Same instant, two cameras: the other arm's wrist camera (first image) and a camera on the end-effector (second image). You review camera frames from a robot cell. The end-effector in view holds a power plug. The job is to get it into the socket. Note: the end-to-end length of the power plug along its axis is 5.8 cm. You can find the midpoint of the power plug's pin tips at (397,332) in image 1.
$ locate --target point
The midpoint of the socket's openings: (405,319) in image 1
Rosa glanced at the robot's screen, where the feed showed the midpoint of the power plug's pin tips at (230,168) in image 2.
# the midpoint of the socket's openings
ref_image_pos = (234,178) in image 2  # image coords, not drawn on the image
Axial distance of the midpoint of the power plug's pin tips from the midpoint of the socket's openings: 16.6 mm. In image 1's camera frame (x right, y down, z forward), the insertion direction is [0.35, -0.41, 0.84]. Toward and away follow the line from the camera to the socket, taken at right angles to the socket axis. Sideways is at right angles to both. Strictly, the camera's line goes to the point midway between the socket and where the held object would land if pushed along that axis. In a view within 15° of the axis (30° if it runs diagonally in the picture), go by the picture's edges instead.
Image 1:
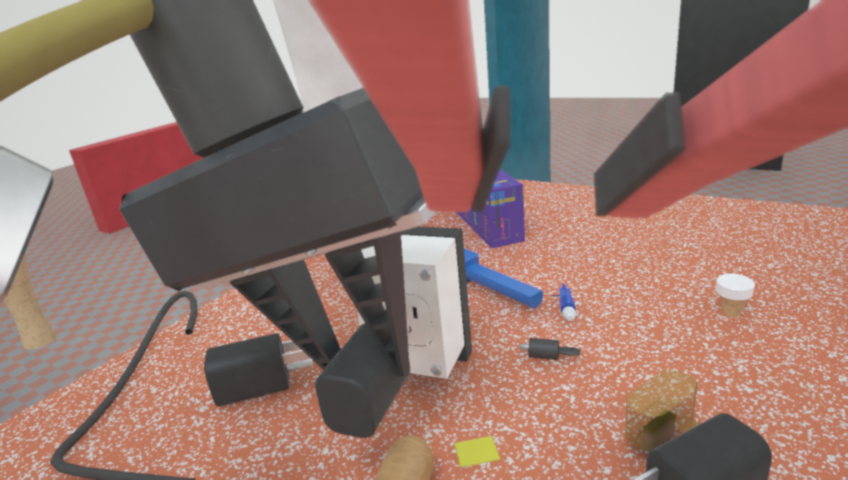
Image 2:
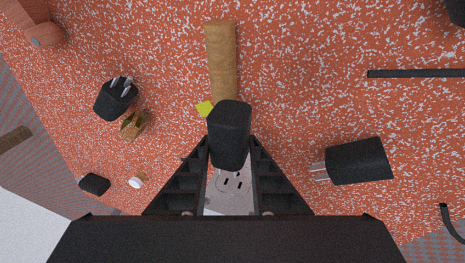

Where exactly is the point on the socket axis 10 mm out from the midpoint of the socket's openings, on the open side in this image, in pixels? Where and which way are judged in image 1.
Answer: (398,329)
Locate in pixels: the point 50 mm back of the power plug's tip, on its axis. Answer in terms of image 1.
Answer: (352,396)
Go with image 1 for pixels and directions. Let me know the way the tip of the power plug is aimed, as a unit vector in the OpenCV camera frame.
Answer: [0.35, -0.41, 0.84]
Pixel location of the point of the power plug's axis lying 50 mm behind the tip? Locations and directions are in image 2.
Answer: (230,121)
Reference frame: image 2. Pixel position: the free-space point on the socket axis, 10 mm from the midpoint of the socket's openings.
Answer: (234,171)
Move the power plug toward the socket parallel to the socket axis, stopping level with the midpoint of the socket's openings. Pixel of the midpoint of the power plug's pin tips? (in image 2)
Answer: (230,180)
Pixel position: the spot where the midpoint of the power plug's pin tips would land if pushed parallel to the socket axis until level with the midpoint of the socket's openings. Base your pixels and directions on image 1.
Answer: (409,314)
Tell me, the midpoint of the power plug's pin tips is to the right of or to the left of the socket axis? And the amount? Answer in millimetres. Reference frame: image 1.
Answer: Right, 0.4 mm
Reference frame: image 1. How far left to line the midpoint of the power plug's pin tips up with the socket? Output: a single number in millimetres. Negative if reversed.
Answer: 0.4
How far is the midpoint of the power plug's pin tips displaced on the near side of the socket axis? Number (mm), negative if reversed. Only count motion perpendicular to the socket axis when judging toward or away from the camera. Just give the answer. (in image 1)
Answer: 4.5
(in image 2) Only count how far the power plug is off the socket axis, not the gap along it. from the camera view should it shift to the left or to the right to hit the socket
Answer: to the right
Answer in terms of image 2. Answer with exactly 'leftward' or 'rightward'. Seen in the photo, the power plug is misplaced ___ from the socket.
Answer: leftward
